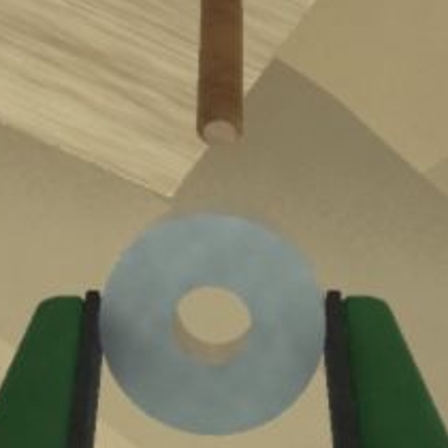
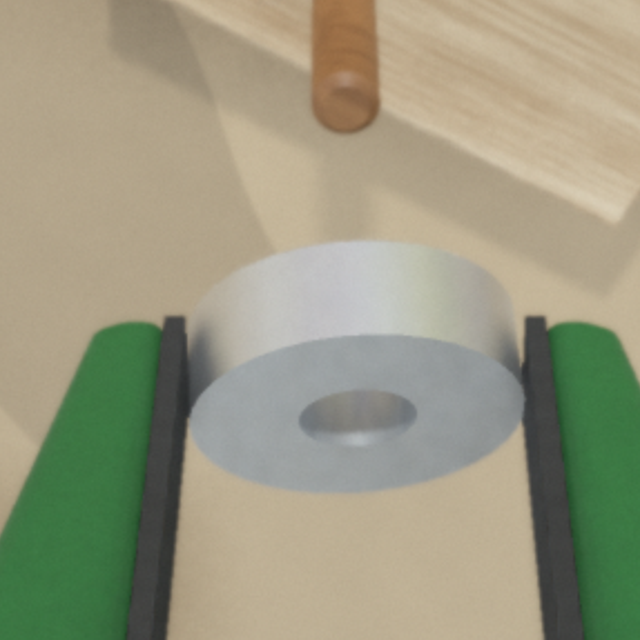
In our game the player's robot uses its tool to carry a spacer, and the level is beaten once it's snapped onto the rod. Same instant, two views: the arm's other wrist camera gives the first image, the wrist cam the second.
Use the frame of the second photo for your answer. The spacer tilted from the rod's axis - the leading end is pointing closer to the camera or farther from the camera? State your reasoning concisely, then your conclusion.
If it were straight, the spacer would be seen about 32° from end-on
It's seen about 60° from end-on
Its rear end leans 60 - 32 = 28° farther from the camera, so its leading end points closer to the camera
Answer: closer

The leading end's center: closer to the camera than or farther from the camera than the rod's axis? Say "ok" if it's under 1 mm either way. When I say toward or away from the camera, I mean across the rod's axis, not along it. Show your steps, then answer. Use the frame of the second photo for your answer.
The second photo: leading end at [350, 324], rod at [345, 108]
The first photo: leading end at [216, 306], rod at [219, 133]
Let g be the gap along the axis, d the offset away from the second photo's camera, and s the offset to the right in the second photo
s ≈ 0.0 mm
In the second photo it looks 17.1 mm out along the axis: 0.45 g + 0.9 d = 17.1
In the first photo it looks 20.5 mm out along the axis: 0.61 g - 0.79 d + 0.02 s = 20.5
Solving: g = 35.3 mm, d = 1.3 mm
Answer: farther

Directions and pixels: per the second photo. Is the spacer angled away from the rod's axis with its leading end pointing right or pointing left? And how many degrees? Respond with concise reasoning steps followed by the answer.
Leading end at [350, 324]
10 mm back along its center line: [359, 439]
If it were straight, that would be at [352, 395]
The difference has a component of 6.4 px right
At about 13.26 px/mm, that's 6.4 / 13.26 = 0.5 mm
Its rear end leans asin(0.5 / 10) = 3° that way, so its leading end points left
Answer: 3° left
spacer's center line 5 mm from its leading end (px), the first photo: [213, 318]
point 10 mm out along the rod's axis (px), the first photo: [218, 179]
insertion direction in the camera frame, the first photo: [0.01, -0.56, 0.83]
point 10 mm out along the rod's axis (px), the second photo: [346, 158]
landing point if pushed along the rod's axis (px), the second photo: [346, 122]
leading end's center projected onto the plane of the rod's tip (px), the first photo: [219, 125]
